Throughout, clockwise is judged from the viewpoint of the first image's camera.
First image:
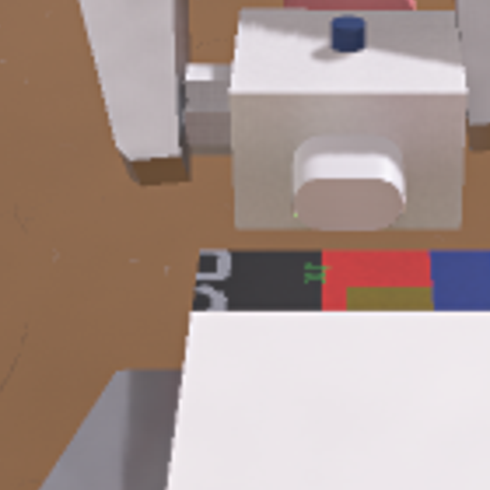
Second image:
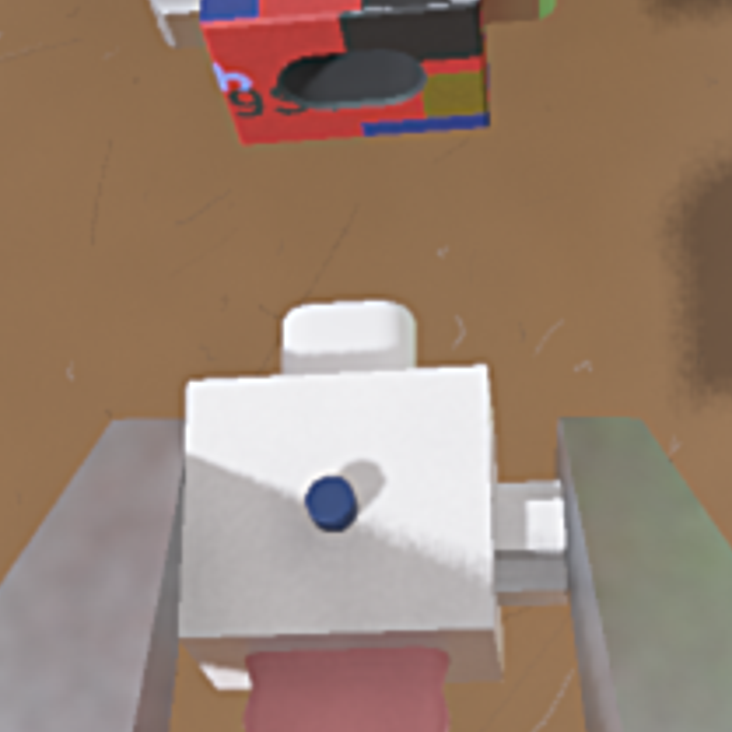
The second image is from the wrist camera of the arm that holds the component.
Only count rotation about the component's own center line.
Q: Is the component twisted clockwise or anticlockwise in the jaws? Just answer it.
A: clockwise
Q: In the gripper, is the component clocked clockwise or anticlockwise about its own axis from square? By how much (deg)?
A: 7° clockwise
